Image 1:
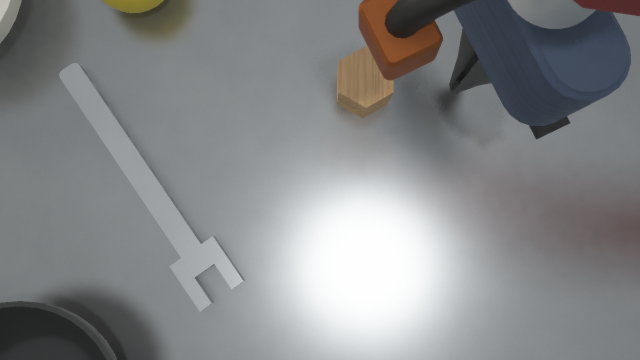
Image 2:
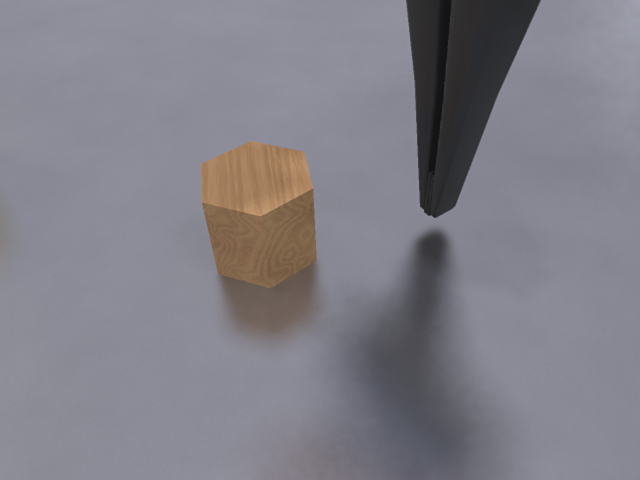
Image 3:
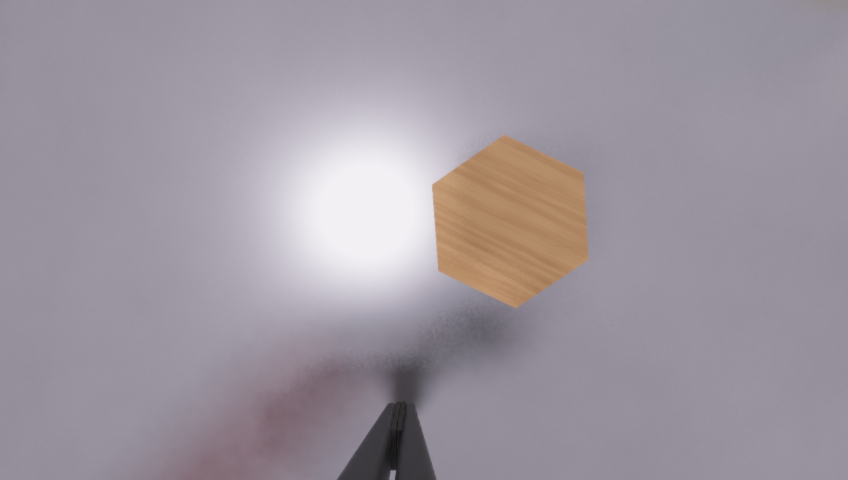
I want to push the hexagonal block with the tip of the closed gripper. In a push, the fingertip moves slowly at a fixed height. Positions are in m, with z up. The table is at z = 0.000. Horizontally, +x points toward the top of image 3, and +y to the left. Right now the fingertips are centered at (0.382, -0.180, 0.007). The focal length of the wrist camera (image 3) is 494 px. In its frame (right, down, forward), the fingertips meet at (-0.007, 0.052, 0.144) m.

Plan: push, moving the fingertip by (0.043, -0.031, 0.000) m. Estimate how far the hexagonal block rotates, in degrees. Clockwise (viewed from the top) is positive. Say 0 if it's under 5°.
-26
